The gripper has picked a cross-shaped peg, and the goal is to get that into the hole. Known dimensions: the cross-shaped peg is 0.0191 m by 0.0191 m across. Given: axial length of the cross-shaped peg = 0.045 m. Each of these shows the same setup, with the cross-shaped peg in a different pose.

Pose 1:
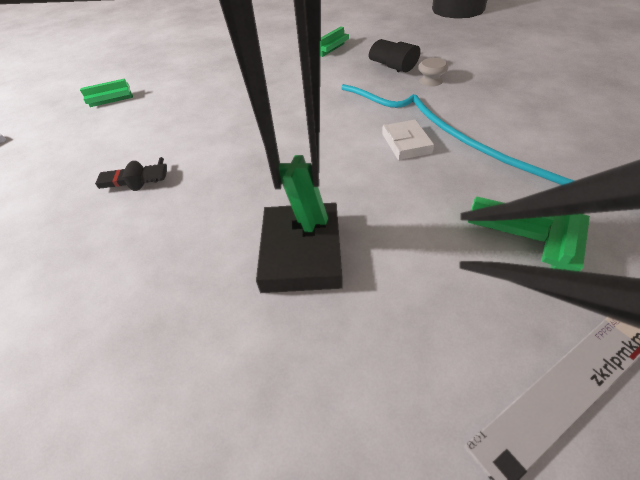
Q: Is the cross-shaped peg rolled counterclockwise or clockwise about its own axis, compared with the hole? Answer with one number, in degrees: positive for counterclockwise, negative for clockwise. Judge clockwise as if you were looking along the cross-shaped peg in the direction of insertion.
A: -19
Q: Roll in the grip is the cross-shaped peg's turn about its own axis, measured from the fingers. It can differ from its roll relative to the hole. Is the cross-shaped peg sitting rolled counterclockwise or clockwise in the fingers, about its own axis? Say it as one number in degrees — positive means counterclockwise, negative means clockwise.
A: -19
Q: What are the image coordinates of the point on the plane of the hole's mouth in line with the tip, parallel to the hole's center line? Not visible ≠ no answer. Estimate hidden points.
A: (313, 222)

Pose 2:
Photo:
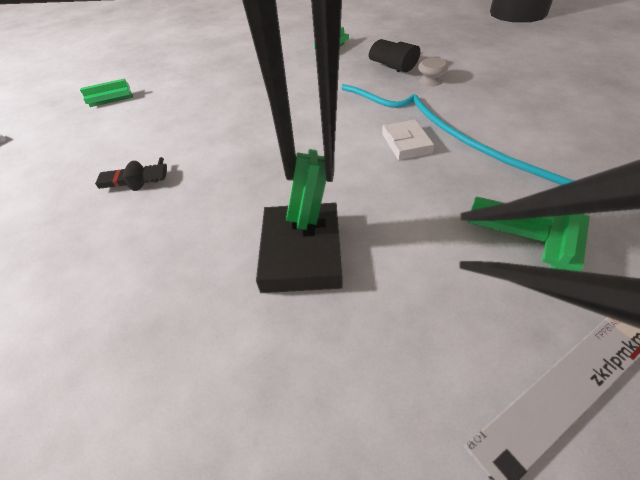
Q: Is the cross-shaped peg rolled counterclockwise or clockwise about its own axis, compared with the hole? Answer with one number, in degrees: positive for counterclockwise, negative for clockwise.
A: 2
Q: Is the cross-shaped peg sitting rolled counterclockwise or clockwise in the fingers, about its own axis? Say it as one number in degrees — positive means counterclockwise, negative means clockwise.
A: 12
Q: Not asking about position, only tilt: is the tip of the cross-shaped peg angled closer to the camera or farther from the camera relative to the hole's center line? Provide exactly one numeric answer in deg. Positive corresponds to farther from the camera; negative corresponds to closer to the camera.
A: -8
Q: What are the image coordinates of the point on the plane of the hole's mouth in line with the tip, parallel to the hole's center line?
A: (301, 223)

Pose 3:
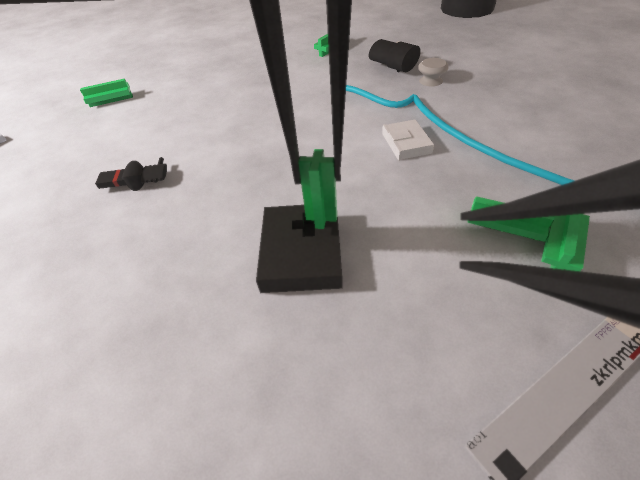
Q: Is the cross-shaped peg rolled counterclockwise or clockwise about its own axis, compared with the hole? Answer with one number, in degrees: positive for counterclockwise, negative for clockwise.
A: -9
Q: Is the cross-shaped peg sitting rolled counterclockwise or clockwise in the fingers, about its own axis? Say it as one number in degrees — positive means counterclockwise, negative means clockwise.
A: -9
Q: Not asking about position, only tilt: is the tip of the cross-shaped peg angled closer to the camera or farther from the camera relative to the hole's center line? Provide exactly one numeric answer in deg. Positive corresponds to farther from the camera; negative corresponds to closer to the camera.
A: 0
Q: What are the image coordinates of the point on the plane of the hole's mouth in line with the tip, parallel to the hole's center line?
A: (322, 224)

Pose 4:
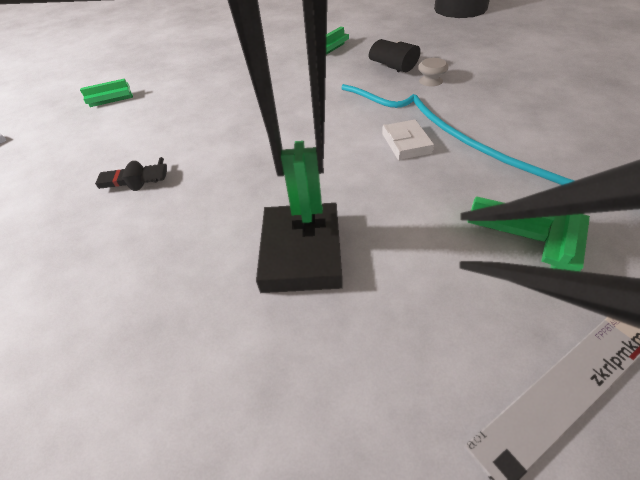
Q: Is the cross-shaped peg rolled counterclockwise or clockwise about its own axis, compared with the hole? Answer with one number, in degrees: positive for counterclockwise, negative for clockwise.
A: 0
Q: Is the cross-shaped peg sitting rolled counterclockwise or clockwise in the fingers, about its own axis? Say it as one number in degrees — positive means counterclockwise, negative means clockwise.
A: 0
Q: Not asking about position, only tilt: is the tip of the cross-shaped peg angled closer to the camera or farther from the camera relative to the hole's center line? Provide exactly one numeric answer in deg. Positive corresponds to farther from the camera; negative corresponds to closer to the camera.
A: 0
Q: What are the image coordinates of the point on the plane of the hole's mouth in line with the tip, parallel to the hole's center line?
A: (308, 223)

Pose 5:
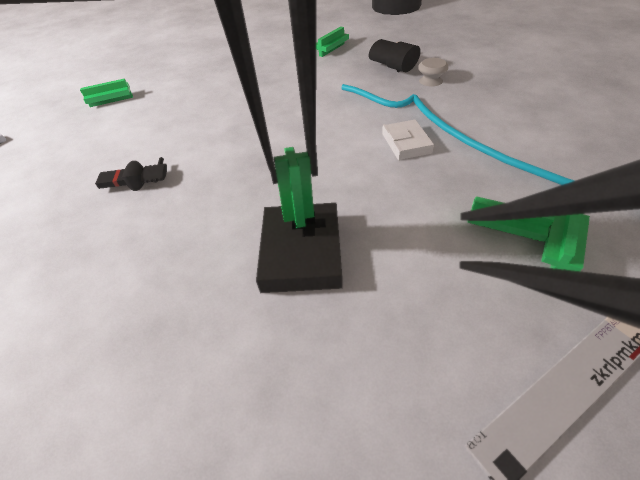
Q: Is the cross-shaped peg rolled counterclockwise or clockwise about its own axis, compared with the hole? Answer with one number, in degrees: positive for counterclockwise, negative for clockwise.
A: 11
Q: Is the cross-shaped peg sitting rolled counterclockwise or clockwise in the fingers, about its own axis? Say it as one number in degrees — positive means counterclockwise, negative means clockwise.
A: 0
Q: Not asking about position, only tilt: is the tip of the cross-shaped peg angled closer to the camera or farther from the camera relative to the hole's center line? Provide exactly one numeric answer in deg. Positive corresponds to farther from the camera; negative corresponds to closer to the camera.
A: -2
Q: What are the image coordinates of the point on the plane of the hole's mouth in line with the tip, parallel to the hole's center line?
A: (299, 224)
